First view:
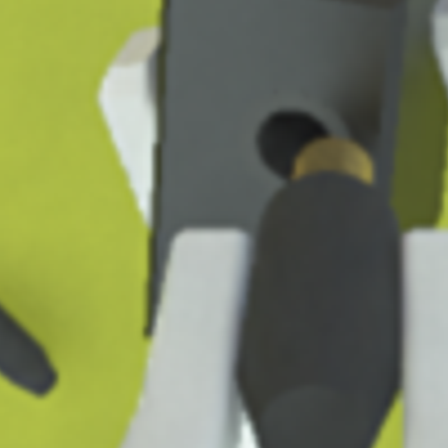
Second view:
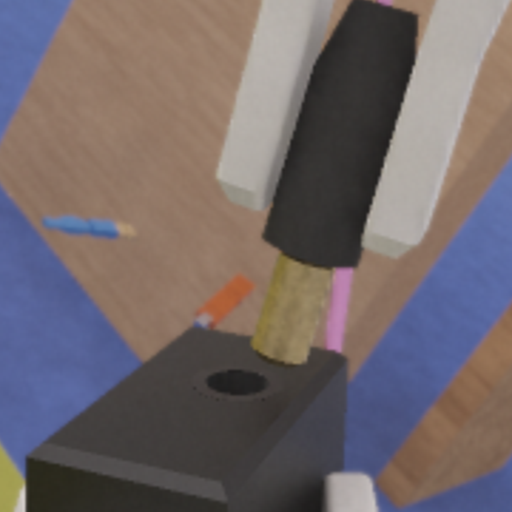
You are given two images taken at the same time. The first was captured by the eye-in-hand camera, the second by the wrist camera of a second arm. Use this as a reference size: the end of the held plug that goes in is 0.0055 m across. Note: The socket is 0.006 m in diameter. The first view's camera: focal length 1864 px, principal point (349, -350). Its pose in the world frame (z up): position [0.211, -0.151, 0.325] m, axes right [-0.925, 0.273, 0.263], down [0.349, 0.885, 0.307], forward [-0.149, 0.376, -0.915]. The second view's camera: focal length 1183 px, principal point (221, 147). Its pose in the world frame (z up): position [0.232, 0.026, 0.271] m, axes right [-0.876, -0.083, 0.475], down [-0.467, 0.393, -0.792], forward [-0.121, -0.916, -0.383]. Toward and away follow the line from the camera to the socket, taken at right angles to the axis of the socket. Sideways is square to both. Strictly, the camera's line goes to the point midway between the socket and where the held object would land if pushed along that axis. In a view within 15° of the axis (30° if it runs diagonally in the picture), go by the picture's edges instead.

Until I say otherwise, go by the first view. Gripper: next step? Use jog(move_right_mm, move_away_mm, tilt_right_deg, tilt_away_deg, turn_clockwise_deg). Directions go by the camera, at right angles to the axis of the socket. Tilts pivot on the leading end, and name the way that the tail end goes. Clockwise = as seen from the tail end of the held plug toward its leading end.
jog(-3.2, 1.8, -9, 12, 0)
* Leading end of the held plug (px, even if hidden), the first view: (334, 169)
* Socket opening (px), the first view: (295, 145)
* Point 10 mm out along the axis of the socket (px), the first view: (254, 219)
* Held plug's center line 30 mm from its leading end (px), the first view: (317, 392)
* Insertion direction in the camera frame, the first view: [0.25, -0.25, 0.93]
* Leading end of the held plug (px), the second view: (276, 359)
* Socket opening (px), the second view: (237, 382)
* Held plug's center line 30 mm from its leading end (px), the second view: (370, 54)
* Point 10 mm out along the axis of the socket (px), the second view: (240, 283)
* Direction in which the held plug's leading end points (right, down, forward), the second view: [-0.28, 0.95, 0.15]
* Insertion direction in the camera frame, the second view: [-0.02, 0.98, 0.21]
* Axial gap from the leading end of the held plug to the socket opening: 2.9 mm
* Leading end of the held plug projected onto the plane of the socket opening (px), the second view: (275, 387)
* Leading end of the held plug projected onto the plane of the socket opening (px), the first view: (344, 149)
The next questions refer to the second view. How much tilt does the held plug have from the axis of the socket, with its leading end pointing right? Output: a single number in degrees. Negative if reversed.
-14.7
